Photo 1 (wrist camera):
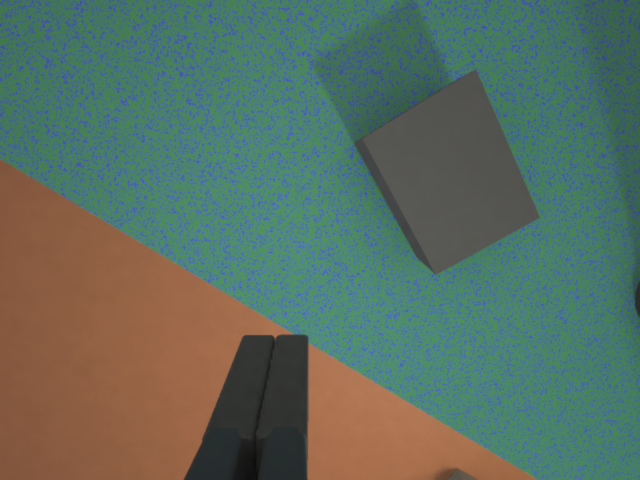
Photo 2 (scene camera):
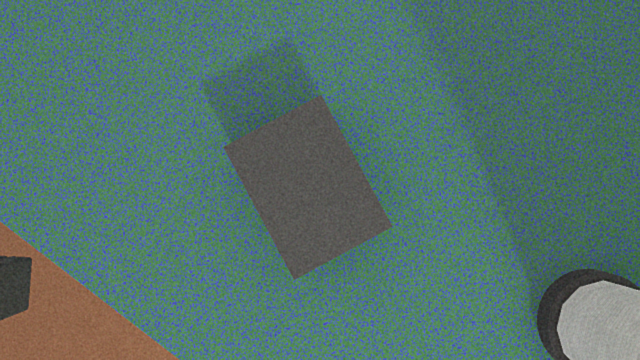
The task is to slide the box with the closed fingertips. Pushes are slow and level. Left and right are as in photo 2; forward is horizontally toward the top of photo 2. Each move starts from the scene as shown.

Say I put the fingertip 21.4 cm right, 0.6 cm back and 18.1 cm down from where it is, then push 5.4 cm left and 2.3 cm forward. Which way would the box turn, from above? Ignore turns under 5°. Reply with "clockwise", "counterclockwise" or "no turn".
no turn

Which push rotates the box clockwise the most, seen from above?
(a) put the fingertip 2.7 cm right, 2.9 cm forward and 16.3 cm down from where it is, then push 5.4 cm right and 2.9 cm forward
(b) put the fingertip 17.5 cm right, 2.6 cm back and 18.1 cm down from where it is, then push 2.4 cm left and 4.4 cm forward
(a)

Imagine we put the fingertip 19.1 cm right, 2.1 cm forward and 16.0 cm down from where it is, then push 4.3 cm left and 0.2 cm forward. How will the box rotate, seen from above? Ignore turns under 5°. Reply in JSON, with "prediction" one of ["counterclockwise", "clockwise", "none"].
{"prediction": "clockwise"}

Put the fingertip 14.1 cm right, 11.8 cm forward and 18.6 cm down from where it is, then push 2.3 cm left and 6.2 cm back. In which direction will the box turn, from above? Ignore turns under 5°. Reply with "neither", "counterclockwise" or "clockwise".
counterclockwise

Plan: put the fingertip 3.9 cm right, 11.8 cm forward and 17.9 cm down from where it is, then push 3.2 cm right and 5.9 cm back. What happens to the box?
It slides, and turns counterclockwise by about 10° (seen from above).

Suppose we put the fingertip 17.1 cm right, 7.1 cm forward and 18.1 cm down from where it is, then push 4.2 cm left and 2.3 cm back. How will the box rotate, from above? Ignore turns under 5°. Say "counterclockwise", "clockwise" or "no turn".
no turn

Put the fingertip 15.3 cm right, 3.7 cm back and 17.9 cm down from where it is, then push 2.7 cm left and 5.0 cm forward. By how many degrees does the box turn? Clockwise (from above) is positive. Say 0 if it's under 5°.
0

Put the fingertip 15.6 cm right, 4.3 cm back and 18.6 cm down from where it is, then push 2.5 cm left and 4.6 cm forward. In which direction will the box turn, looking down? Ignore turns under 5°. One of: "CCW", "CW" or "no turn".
no turn

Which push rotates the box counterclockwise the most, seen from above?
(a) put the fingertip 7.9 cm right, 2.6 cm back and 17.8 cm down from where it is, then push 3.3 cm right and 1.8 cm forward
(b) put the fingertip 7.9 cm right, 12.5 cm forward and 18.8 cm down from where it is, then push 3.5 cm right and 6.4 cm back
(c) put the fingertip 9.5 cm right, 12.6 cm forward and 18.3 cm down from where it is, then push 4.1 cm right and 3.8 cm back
(a)
